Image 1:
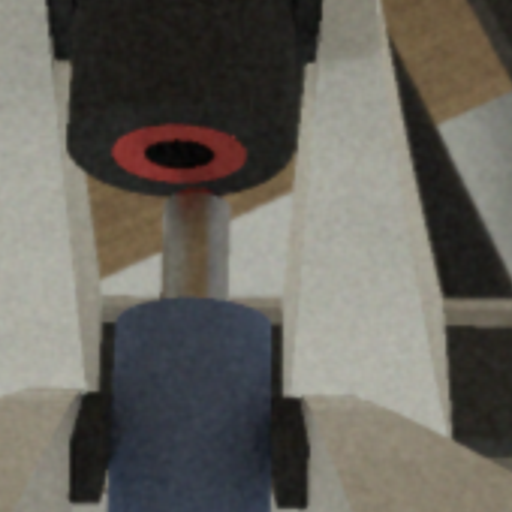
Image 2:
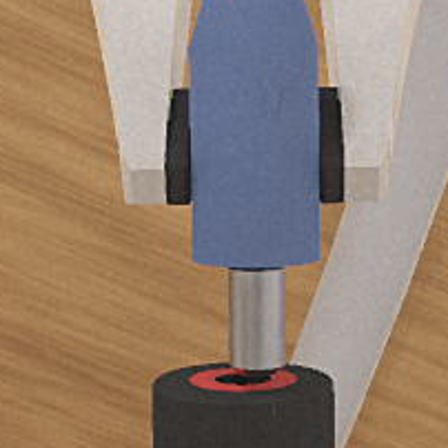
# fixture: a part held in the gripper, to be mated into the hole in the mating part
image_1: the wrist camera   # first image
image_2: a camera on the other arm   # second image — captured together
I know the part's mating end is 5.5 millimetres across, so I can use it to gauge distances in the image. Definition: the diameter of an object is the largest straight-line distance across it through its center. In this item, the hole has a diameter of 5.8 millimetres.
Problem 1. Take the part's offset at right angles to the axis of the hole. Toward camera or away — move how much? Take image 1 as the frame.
4.7 mm toward the camera.

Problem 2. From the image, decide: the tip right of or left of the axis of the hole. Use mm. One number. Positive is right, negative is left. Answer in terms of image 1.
1.6

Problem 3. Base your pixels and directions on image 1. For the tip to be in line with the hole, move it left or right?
left

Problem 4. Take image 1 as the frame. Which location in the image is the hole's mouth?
[179, 154]

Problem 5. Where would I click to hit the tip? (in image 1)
[197, 197]

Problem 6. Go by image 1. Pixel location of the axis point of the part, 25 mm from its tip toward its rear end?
[188, 502]

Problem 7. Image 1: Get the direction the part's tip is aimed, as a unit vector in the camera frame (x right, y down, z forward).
[0.02, -0.86, 0.50]

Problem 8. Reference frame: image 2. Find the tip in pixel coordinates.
[257, 372]

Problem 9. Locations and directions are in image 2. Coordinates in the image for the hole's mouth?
[242, 379]

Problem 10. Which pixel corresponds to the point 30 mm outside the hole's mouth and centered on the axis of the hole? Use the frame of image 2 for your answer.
[239, 79]

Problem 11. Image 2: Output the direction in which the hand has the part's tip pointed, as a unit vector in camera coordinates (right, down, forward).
[0.01, 1.00, 0.07]

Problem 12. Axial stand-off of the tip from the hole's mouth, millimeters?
1.7 mm

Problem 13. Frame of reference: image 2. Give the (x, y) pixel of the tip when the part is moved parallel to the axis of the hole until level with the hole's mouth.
[257, 389]

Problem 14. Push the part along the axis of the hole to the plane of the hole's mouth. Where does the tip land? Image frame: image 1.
[197, 178]
